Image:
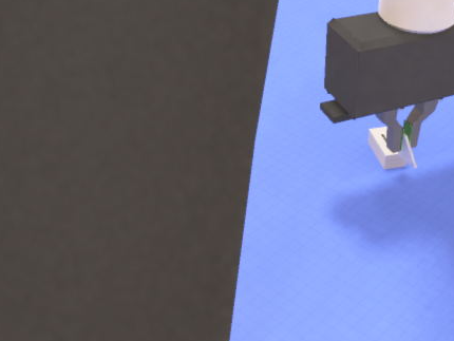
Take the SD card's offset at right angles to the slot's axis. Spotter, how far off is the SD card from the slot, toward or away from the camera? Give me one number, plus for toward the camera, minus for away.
+30.5 mm
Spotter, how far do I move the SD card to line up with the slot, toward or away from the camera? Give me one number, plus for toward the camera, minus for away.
-30.5 mm
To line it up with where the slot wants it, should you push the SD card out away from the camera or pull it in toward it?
Push out
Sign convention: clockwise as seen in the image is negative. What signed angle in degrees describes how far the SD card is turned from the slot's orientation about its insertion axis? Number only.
10.1
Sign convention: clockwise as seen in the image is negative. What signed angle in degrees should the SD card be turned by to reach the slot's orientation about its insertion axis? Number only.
-10.1
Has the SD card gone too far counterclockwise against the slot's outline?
Yes
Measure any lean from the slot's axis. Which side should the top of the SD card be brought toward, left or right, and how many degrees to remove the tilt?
Right, 19.9°
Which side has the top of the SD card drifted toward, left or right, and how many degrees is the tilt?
Left, 19.9°
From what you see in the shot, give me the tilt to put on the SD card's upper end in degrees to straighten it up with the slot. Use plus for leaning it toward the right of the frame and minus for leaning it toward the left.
19.9°
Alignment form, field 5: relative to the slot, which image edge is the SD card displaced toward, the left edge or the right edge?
Right edge
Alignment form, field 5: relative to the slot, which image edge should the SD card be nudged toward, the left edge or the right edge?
Left edge
